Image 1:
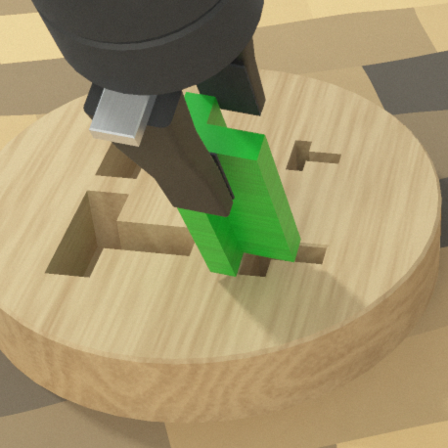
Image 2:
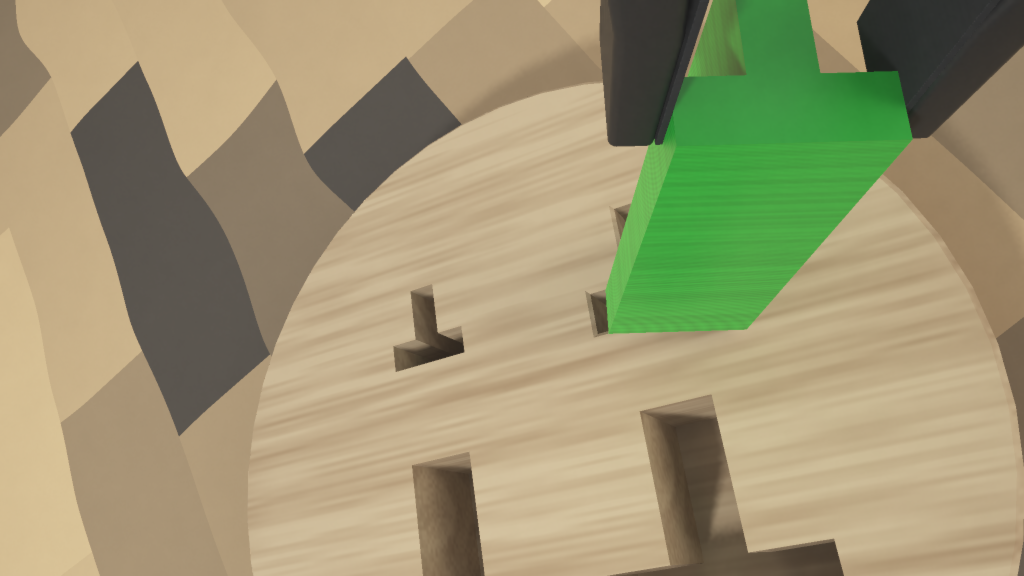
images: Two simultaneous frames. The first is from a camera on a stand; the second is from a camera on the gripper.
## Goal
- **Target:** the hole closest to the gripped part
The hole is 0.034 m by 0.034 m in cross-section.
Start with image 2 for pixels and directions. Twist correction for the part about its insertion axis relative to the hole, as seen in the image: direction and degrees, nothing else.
counterclockwise 6.6°
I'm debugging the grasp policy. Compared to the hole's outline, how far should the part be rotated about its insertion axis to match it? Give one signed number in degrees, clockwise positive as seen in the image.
-6.6°
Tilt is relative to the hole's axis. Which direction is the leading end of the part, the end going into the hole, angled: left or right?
left
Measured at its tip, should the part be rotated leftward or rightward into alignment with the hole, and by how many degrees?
Rightward, 25.8°
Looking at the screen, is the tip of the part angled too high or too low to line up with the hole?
Too low
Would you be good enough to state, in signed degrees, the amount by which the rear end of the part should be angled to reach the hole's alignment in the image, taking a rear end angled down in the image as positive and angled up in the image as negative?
+3.0°
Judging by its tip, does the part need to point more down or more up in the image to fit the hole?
up
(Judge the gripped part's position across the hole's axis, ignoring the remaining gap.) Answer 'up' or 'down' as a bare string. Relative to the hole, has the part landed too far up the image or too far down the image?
down
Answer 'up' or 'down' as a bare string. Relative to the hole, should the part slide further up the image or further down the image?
up
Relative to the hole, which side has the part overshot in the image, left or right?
Right
